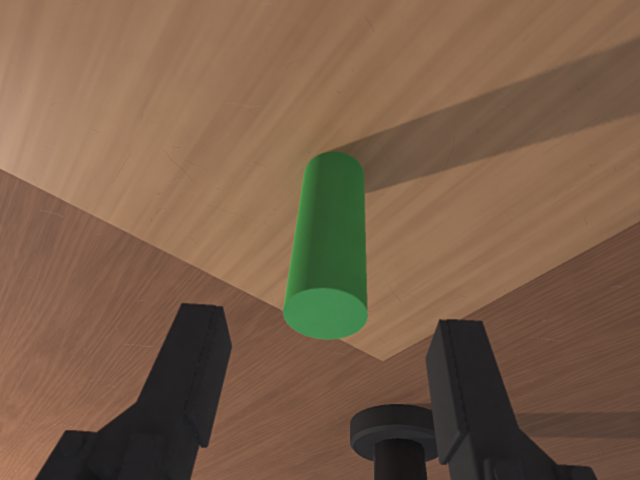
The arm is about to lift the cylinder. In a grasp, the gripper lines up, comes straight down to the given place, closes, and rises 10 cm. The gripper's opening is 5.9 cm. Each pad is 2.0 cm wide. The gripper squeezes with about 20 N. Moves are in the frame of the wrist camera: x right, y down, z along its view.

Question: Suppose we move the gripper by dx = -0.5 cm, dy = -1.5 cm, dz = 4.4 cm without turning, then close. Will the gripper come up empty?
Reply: No

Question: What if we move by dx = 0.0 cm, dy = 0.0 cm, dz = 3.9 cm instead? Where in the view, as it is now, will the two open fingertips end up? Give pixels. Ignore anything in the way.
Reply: [250, 306] and [404, 315]

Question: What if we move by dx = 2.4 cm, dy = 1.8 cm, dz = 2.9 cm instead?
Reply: [311, 360] and [475, 371]

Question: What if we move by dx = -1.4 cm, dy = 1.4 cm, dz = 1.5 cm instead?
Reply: [197, 358] and [377, 369]
